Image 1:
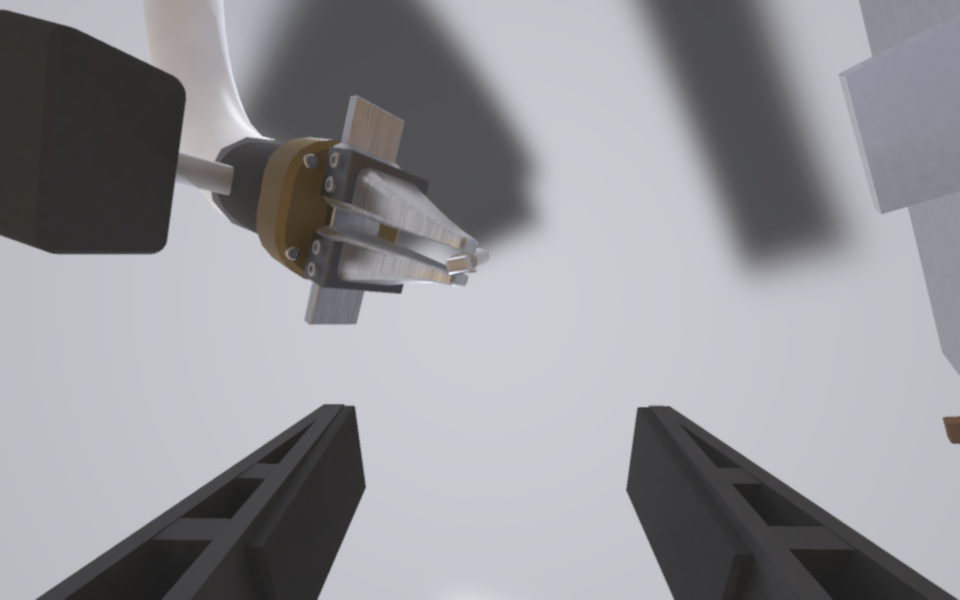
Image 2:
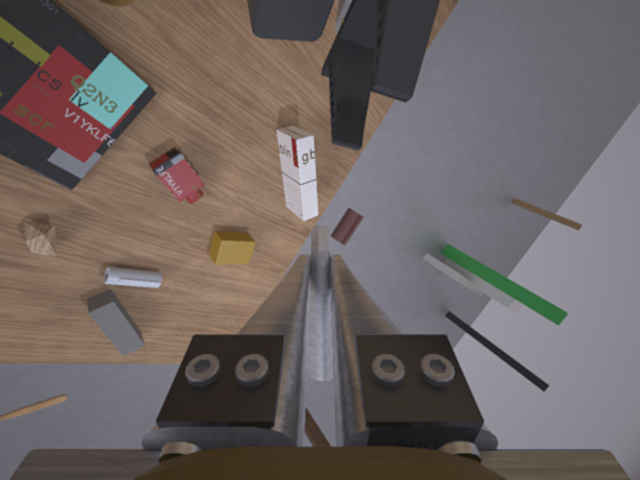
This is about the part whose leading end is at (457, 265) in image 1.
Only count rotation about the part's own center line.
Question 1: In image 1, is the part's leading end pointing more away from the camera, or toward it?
Toward

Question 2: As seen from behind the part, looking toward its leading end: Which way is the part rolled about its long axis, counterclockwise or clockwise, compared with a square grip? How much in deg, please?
Clockwise, 27°
